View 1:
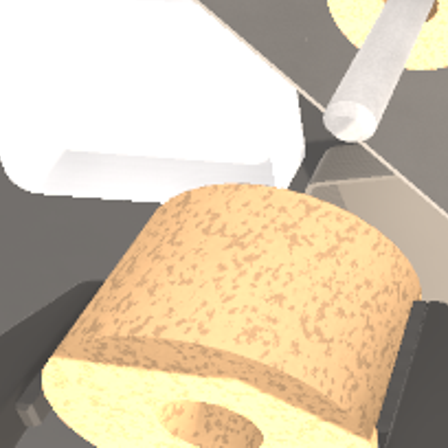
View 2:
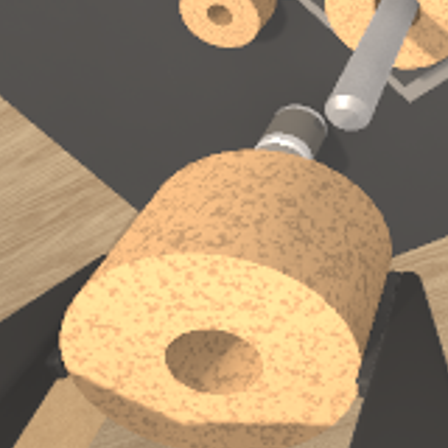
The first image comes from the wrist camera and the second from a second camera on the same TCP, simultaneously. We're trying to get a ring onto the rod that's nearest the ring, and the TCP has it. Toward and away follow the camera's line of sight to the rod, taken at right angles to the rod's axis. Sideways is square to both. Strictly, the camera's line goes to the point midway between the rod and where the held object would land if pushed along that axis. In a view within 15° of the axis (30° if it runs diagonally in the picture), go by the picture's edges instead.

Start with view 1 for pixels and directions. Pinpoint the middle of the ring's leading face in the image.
(286,273)
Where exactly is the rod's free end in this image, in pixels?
(346,128)
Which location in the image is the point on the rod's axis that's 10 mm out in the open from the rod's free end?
(326,168)
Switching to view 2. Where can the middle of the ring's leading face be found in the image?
(271,245)
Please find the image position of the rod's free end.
(344,119)
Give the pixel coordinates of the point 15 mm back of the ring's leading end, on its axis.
(232,325)
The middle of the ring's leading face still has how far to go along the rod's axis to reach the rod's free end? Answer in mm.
32 mm
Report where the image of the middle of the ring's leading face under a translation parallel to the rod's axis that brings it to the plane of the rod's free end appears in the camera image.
(334,119)
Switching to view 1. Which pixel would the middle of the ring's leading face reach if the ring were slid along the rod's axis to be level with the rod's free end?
(358,127)
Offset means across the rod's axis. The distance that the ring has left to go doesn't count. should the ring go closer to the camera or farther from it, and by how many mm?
farther from the camera, 1 mm
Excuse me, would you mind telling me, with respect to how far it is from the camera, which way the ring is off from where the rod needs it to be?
Too near the camera
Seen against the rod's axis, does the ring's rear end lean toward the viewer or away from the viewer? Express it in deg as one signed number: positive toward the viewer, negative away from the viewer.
-6
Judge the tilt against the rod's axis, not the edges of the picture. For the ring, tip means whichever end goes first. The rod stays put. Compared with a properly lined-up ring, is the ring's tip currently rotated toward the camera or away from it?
The tip is rotated 6° toward the camera.
